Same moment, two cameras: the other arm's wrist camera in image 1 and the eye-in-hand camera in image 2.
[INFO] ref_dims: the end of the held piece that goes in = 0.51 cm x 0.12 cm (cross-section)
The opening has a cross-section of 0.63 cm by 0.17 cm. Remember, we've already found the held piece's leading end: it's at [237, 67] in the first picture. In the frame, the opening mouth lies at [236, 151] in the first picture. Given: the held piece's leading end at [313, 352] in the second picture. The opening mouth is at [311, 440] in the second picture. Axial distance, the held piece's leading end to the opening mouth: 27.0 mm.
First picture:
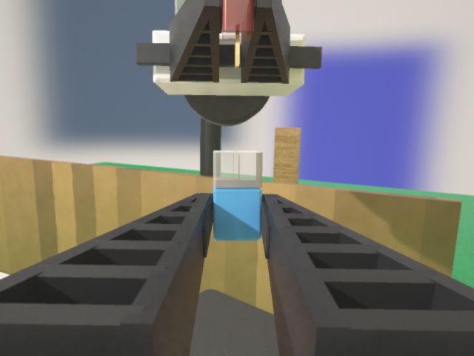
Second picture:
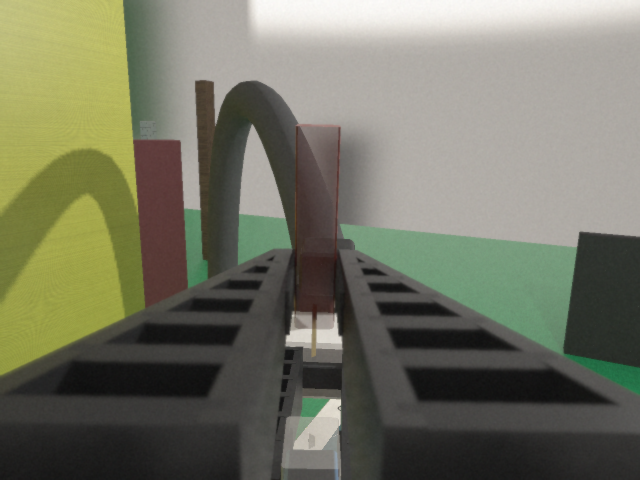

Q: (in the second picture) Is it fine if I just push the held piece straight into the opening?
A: Yes. It's lined up and straight, so guide it straight in.
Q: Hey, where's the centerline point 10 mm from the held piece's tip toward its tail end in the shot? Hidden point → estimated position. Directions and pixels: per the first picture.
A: [237, 35]
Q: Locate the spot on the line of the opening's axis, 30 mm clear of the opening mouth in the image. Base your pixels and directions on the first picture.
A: [237, 57]
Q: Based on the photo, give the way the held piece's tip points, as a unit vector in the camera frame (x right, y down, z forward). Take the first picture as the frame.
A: [-0.01, 0.99, 0.11]
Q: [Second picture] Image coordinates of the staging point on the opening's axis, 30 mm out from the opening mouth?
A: [313, 342]
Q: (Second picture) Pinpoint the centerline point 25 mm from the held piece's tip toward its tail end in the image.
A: [315, 260]
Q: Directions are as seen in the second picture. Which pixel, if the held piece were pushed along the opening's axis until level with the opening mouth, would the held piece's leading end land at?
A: [311, 440]
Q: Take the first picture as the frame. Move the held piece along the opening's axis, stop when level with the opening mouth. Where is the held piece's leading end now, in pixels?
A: [236, 151]
